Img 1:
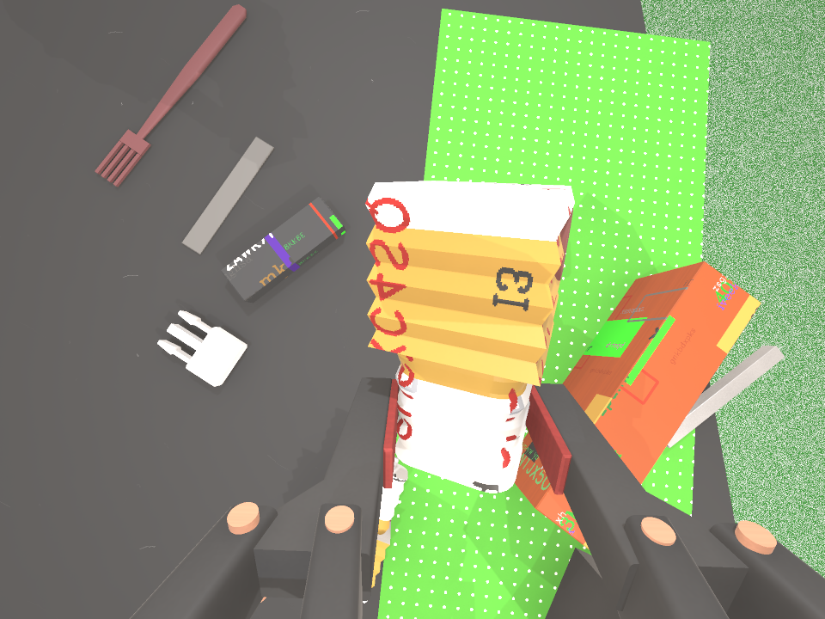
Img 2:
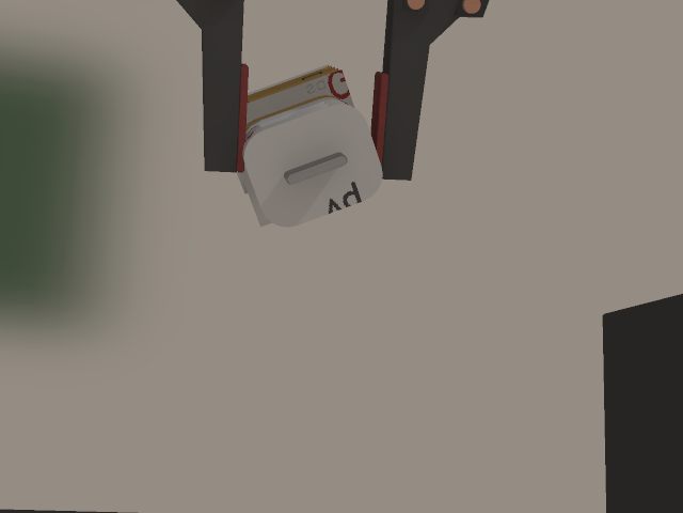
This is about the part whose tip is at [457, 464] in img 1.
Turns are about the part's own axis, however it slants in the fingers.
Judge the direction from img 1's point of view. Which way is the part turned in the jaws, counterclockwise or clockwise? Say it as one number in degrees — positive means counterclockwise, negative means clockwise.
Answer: -23
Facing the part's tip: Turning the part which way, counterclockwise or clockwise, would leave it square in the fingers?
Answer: clockwise
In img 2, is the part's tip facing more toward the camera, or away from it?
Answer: toward
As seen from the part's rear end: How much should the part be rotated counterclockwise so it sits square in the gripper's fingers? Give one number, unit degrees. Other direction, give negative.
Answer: 23
